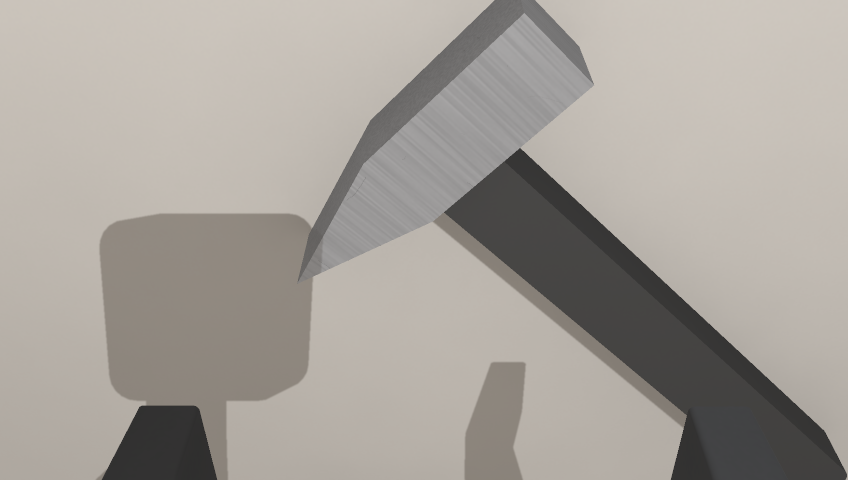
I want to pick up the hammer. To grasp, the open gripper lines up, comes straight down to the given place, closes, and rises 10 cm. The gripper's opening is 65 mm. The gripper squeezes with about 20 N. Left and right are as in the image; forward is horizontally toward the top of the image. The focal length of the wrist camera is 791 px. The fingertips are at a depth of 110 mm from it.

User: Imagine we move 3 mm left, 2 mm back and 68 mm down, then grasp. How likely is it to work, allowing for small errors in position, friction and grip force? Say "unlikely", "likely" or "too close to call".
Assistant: unlikely
